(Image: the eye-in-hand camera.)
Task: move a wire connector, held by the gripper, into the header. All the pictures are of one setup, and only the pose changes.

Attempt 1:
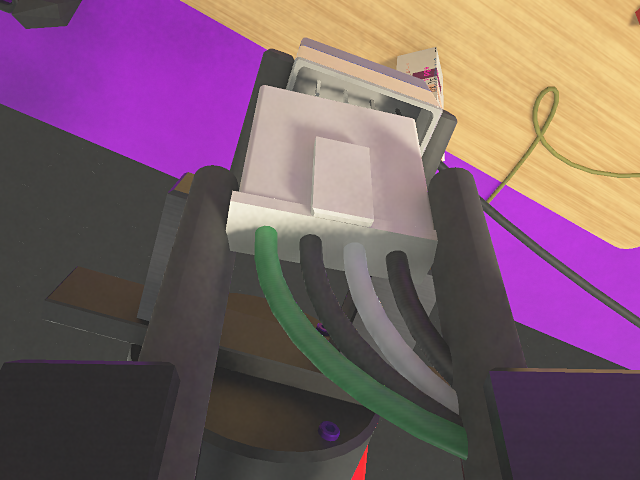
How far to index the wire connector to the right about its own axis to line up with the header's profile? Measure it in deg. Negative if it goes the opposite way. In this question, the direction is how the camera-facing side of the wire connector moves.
5
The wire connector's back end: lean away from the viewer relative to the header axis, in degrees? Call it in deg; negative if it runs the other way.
16
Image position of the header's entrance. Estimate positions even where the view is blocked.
(360, 111)
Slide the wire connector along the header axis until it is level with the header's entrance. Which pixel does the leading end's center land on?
(334, 102)

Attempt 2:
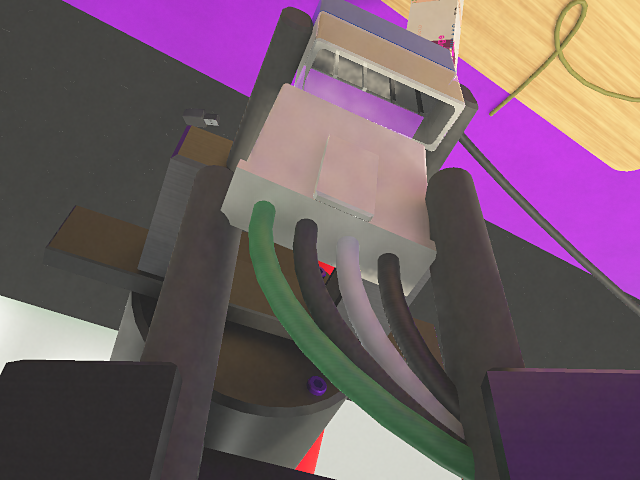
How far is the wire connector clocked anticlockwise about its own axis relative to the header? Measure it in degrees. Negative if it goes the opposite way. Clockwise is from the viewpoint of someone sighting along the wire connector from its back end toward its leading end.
1
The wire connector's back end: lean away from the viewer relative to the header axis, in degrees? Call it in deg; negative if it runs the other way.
-5
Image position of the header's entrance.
(379, 99)
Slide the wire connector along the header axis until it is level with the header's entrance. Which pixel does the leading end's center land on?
(347, 110)
